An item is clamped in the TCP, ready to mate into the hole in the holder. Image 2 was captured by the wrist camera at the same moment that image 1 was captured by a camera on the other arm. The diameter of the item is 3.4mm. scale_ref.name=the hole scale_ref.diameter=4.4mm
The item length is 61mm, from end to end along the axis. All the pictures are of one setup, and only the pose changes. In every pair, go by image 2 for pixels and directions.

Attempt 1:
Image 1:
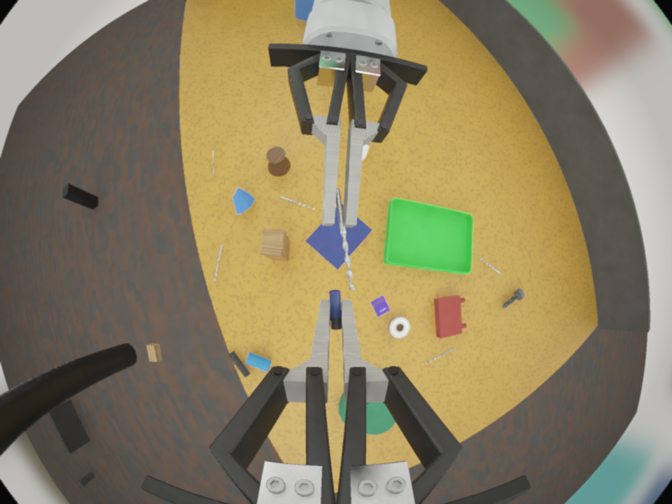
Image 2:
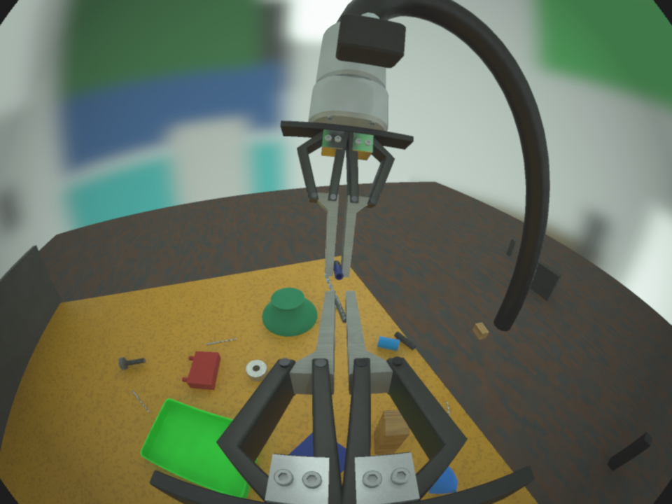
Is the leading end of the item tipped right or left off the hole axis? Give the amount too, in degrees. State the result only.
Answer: left, 6.2°

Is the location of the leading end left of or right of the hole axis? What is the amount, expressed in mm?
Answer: left, 10 mm
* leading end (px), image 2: (326, 274)
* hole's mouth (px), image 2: (339, 276)
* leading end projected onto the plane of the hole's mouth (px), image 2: (326, 274)

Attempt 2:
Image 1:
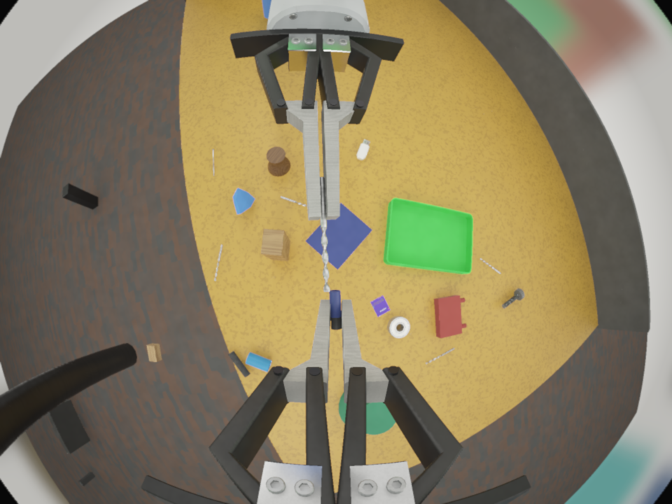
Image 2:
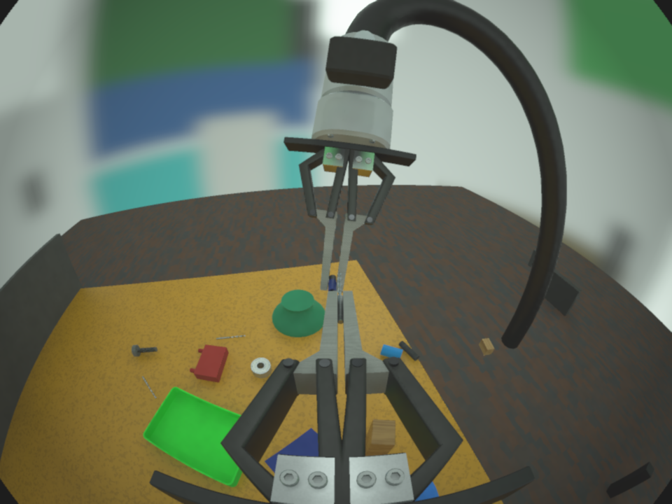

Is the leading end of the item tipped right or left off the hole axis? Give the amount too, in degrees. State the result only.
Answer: 0.0°

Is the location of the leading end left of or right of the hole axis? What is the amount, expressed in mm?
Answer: right, 6 mm
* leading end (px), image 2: (339, 273)
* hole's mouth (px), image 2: (332, 291)
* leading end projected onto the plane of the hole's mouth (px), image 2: (339, 271)

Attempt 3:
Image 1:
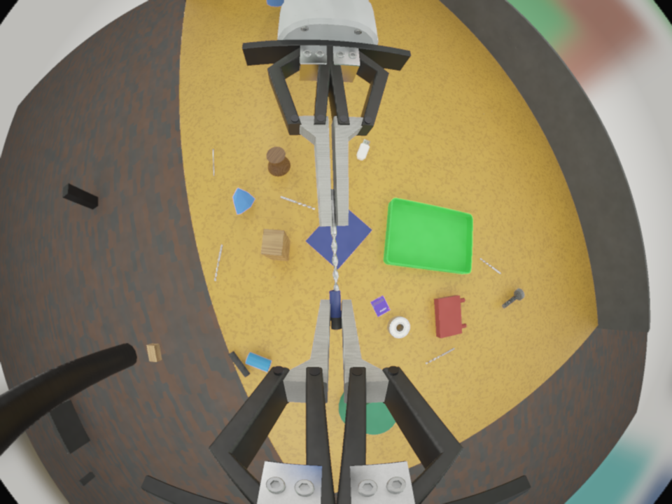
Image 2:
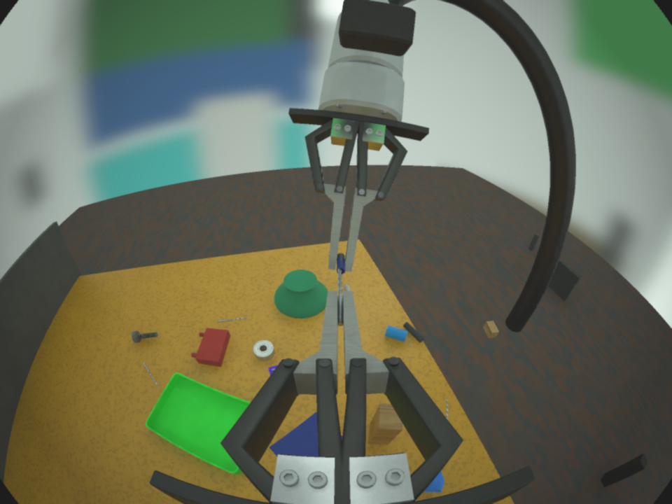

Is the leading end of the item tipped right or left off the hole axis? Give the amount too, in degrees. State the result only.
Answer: right, 0.1°

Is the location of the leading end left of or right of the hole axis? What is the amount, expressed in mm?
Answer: left, 1 mm
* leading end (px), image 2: (340, 269)
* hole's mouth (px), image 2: (341, 270)
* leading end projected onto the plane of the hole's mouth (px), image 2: (339, 269)

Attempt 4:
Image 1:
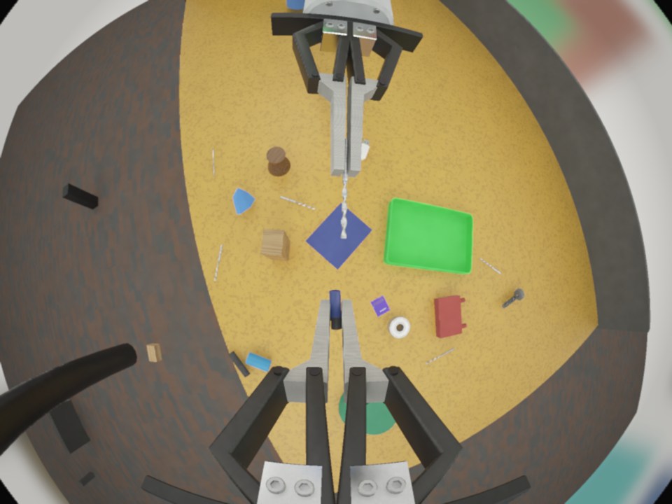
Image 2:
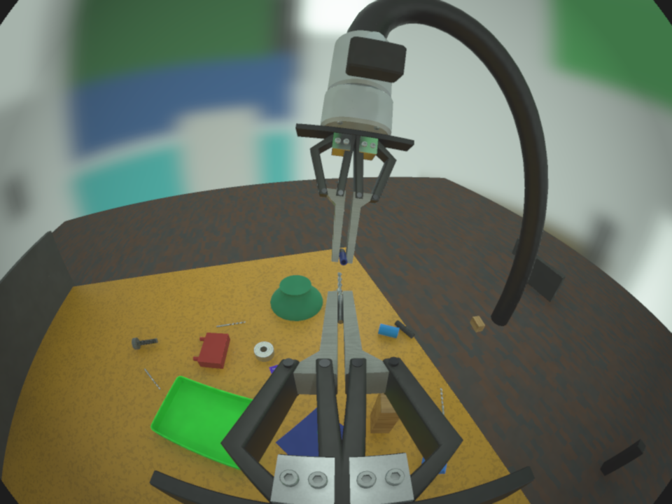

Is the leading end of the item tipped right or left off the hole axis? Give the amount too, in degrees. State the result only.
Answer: right, 3.7°

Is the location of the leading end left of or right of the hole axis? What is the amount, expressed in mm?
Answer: left, 5 mm
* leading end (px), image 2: (339, 273)
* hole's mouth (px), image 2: (343, 262)
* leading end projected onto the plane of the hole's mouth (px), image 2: (337, 256)
